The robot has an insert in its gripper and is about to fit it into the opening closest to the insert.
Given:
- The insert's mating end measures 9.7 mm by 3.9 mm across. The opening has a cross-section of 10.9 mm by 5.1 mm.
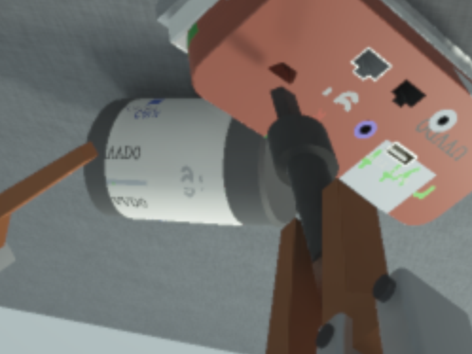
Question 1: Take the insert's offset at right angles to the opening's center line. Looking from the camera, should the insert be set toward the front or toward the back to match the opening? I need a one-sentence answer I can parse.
It should be set toward the front.

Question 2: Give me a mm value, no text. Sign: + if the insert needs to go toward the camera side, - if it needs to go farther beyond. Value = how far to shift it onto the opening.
1

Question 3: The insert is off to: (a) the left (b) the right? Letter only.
a

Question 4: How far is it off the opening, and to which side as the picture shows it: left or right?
2 mm to the left

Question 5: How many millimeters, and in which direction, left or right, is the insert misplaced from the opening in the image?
2 mm, left
